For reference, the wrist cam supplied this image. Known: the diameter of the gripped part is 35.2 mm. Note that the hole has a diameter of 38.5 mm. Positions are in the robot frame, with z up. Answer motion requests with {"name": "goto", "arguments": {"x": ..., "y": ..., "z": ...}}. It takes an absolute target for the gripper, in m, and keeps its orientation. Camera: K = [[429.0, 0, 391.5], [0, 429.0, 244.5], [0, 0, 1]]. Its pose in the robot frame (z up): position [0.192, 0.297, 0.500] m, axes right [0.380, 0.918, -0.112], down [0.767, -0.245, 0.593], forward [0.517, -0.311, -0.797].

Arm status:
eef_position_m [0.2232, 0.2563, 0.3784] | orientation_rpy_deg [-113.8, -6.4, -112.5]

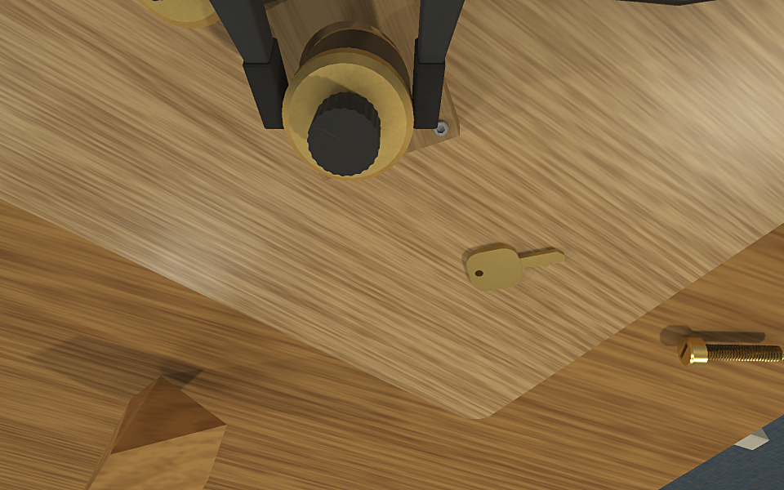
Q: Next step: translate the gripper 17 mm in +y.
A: {"name": "goto", "arguments": {"x": 0.2232, "y": 0.2733, "z": 0.3784}}
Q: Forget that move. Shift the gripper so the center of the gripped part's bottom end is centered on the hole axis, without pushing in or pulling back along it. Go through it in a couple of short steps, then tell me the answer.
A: Now at [0.2232, 0.2563, 0.3784]
Move by [0.0003, -0.0033, 0.0000]
x: 0.2232 + 0.0003 = 0.2235
y: 0.2563 - 0.0033 = 0.2530
z: 0.3784 + 0.0000 = 0.3784
Answer: {"name": "goto", "arguments": {"x": 0.2235, "y": 0.2530, "z": 0.3784}}
